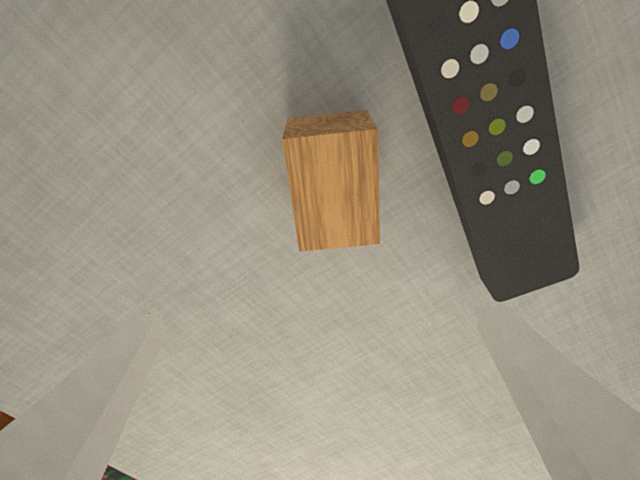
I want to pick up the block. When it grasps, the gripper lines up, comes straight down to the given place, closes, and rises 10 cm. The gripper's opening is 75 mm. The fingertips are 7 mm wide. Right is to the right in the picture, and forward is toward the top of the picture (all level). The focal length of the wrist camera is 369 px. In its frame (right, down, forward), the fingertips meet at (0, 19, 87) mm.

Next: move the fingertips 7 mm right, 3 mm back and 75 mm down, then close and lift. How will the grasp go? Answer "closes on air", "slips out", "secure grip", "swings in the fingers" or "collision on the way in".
closes on air

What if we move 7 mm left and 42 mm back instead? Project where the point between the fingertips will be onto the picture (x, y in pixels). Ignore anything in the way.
(296, 426)

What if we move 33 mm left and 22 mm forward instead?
(159, 241)
